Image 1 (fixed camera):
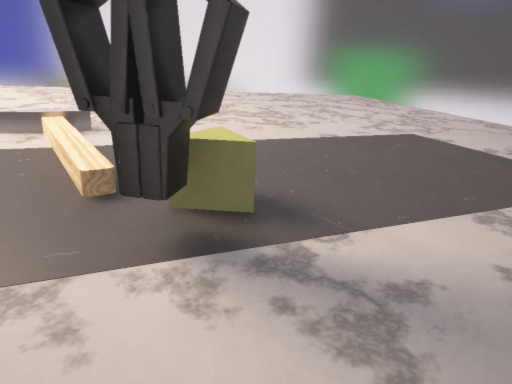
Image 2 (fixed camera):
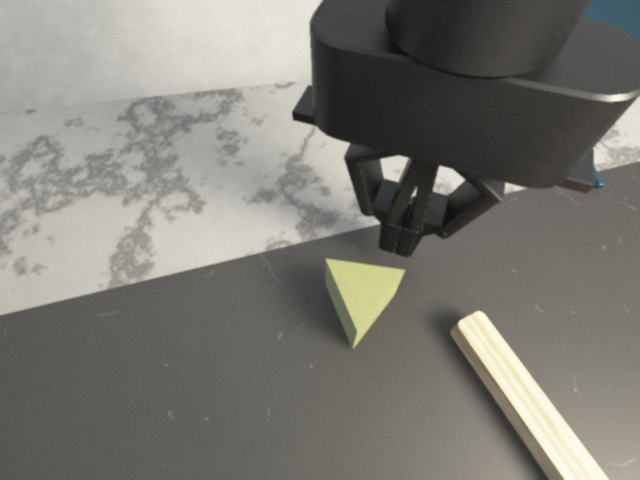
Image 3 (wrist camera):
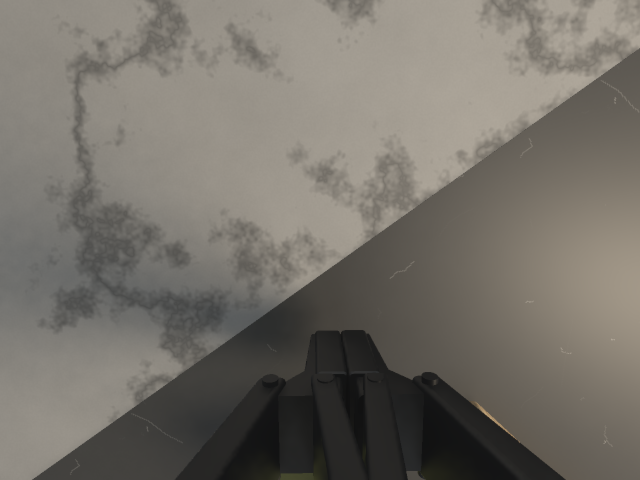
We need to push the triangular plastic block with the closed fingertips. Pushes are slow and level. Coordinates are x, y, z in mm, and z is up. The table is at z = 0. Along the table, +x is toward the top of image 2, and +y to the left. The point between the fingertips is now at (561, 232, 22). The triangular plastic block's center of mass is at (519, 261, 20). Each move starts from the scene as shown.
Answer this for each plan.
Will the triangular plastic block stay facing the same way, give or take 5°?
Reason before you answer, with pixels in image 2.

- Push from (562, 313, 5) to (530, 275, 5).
Center of mass: (359, 297)
Path: (282, 249) to (335, 289)
The line of the push goes through the center of mass.
That leaves almost no lever to turn it.
Answer: Yes.

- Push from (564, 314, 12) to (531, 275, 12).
Center of mass: (359, 297)
Path: (279, 242) to (336, 284)
The line of the push goes through the center of mass.
That leaves almost no lever to turn it.
Answer: Yes.
